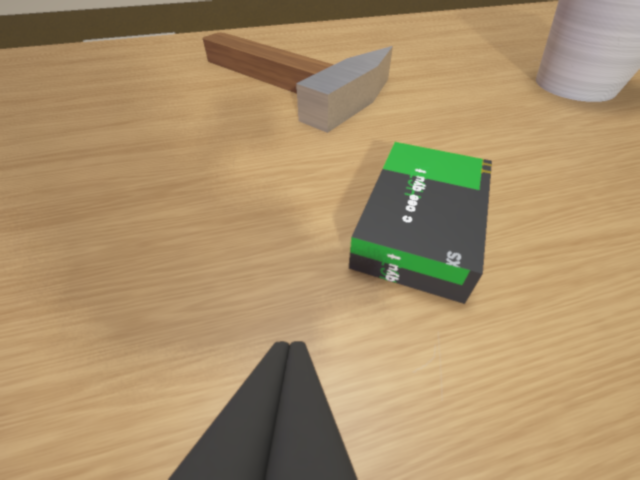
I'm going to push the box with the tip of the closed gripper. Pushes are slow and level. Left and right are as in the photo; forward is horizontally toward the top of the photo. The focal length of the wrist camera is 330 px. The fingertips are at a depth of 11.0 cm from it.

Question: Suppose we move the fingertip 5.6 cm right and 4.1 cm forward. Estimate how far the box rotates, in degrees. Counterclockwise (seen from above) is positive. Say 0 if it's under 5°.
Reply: 9

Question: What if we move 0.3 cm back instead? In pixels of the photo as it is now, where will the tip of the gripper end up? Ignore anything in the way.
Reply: [289, 360]

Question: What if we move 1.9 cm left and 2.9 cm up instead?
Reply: [211, 306]

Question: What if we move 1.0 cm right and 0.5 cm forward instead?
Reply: [320, 337]

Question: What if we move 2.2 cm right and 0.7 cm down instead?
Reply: [354, 360]

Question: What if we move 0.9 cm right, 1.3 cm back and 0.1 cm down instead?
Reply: [316, 394]
